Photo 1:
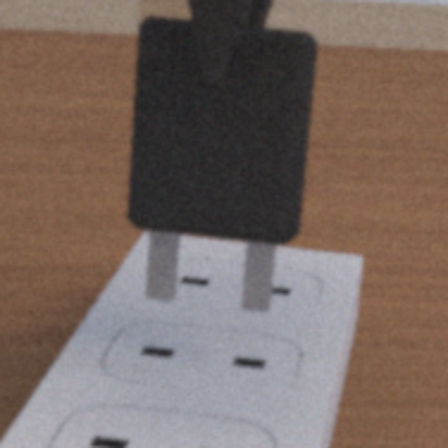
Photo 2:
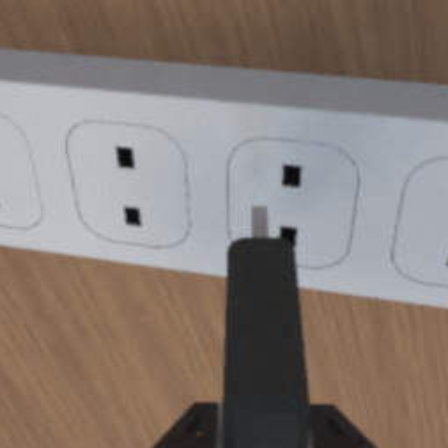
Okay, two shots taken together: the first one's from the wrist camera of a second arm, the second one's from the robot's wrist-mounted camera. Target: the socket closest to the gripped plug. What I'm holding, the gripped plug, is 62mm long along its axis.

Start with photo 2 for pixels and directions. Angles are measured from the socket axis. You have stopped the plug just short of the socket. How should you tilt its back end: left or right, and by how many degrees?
Left, 10°

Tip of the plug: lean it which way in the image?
Right

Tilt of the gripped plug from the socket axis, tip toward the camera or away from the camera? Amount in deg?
away, 1 degree

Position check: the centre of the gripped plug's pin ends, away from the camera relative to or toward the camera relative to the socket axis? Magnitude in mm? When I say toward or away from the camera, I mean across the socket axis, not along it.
away, 2.3 mm

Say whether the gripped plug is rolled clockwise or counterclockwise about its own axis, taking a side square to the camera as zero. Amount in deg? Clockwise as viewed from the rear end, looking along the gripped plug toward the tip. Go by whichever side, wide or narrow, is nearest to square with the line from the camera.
clockwise, 2 degrees

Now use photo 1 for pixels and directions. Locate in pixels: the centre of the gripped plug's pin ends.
(208, 304)

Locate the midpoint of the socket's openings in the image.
(203, 357)

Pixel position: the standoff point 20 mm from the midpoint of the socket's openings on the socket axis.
(207, 278)

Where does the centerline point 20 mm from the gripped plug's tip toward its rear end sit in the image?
(214, 217)

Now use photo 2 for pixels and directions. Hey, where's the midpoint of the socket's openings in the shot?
(289, 207)

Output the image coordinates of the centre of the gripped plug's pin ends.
(258, 245)

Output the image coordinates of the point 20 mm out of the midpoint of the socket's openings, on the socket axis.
(280, 254)

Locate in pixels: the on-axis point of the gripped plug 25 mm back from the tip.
(260, 317)

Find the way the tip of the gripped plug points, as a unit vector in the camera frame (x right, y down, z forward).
[0.02, -0.58, 0.82]

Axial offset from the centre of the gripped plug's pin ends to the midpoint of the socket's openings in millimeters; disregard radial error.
16.2 mm

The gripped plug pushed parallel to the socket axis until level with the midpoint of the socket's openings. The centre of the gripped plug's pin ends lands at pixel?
(267, 208)

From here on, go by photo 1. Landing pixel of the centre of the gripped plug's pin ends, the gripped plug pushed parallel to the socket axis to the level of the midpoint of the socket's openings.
(204, 368)

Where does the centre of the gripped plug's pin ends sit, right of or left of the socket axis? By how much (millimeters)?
right, 0.5 mm

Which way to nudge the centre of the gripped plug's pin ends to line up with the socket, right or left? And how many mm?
left, 0.5 mm
